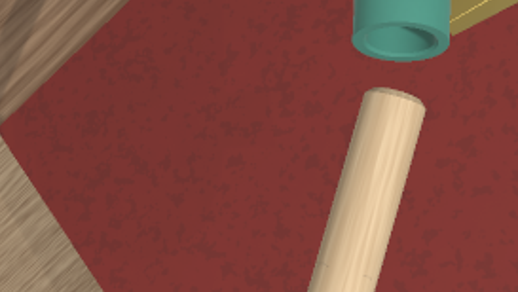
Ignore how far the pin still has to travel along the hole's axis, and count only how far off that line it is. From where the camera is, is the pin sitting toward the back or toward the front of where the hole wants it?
back

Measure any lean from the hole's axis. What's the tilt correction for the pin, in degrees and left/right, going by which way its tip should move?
14° left

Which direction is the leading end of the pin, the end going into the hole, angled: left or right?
right

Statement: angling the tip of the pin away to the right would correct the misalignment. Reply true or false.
false

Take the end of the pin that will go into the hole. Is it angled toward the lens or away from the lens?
Toward the lens

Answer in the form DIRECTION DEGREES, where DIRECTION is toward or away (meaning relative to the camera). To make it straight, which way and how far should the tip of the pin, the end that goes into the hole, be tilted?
away 12
